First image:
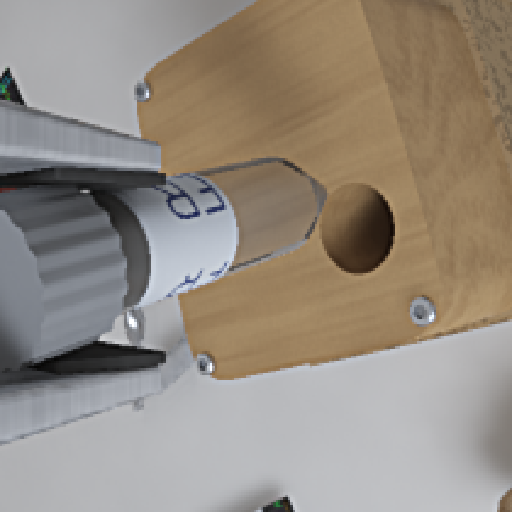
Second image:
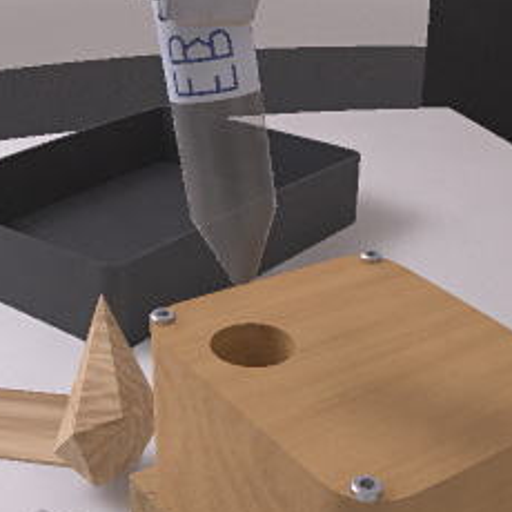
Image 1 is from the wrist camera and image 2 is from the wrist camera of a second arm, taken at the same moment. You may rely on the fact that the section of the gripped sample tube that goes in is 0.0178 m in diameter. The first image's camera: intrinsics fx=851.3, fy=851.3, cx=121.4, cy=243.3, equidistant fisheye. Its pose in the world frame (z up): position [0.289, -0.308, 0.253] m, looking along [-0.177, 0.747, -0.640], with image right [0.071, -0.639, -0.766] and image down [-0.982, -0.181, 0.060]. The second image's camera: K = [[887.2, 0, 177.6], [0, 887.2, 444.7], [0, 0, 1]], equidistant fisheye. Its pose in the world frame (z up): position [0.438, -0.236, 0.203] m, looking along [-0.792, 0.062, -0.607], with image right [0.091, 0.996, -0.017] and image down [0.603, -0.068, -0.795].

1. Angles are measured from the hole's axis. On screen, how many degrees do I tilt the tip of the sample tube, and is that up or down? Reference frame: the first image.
7°, down
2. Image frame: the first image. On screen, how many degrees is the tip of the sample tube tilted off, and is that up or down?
7°, up
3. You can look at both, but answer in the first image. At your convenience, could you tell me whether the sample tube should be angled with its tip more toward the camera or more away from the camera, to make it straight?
Toward
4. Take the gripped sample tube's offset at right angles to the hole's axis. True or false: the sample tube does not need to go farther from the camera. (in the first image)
False
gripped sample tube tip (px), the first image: (317, 193)
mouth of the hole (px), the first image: (356, 228)
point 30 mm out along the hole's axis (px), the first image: (268, 235)
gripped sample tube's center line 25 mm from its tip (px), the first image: (246, 213)
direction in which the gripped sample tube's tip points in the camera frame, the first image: [0.67, -0.18, 0.72]
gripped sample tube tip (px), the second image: (244, 281)
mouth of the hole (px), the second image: (252, 344)
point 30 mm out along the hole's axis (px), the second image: (256, 225)
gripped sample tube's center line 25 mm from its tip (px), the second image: (226, 168)
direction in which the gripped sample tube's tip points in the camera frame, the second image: [0.17, 0.83, 0.53]
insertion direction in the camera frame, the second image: [0.02, 0.79, 0.61]
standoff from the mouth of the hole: 0.021 m
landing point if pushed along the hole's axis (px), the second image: (241, 365)
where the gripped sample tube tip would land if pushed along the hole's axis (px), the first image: (375, 192)
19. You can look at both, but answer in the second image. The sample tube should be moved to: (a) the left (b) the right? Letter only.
b
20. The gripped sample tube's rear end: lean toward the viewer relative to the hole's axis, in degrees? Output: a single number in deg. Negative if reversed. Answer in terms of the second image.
-4
